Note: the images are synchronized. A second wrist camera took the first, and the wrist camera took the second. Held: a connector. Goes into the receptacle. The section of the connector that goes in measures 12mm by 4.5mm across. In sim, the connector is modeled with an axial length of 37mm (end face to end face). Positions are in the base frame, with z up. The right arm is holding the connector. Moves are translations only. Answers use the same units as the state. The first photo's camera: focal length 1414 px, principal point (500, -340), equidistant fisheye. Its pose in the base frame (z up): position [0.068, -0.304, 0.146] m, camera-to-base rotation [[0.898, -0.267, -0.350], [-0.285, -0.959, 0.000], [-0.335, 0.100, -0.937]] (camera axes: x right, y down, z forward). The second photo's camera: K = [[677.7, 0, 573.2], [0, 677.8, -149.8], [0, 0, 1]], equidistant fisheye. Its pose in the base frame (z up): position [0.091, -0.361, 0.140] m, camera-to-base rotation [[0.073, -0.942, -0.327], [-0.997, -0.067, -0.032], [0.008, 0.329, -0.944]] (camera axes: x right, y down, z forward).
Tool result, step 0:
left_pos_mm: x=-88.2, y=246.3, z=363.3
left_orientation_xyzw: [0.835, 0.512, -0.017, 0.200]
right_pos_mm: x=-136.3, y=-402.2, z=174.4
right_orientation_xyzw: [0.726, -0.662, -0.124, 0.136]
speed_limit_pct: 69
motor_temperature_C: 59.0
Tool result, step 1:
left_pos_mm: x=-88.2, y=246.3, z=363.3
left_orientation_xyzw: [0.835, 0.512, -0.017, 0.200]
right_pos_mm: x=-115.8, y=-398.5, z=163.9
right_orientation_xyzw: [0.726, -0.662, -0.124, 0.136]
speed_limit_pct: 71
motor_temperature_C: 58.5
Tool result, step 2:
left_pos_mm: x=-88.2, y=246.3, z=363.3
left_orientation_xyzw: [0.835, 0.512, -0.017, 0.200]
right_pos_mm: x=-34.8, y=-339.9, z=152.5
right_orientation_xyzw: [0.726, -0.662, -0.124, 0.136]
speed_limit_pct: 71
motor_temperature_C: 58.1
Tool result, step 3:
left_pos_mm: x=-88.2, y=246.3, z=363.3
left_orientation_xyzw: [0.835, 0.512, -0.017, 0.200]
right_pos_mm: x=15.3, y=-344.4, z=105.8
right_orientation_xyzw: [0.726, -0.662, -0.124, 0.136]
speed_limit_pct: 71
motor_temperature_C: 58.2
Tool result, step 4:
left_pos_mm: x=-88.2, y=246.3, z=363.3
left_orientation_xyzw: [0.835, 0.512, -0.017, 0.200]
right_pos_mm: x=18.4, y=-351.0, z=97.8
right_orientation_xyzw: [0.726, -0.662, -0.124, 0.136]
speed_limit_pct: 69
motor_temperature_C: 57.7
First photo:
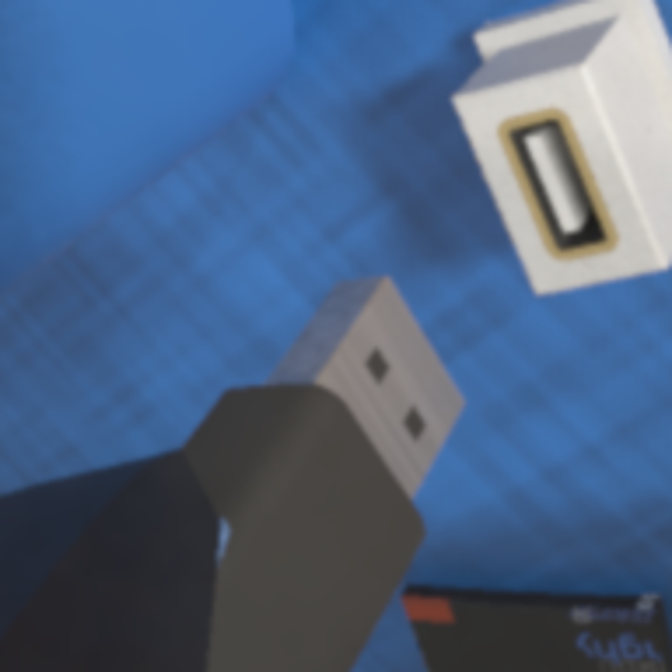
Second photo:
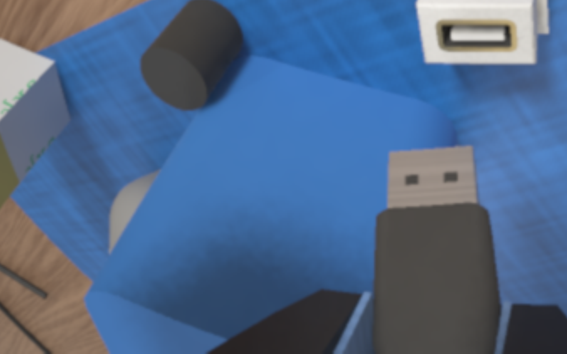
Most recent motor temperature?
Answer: 57.7 C

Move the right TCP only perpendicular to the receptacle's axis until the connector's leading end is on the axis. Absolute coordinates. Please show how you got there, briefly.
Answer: Now at x=18.4, y=-351.0, z=97.8
Move by x=0.4, y=-2.8, z=0.0
x: 18.4 + 0.4 = 18.8
y: -351.0 - 2.8 = -353.8
z: 97.8 + 0.0 = 97.8
Final answer: x=18.8, y=-353.8, z=97.8

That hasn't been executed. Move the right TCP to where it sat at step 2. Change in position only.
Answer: x=-53.2, y=11.1, z=54.7
